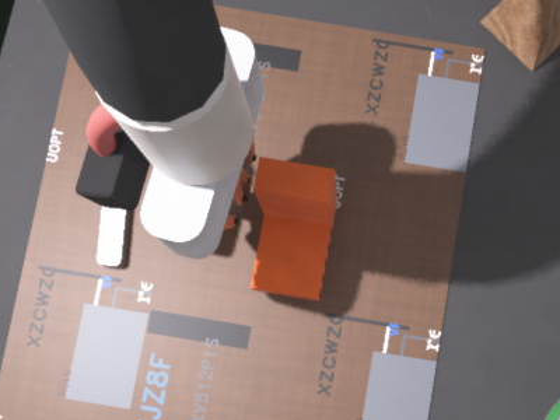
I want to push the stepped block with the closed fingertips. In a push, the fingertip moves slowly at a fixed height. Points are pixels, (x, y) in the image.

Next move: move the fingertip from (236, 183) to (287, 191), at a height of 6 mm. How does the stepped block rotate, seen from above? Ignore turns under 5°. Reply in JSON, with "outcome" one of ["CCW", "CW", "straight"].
{"outcome": "CW"}
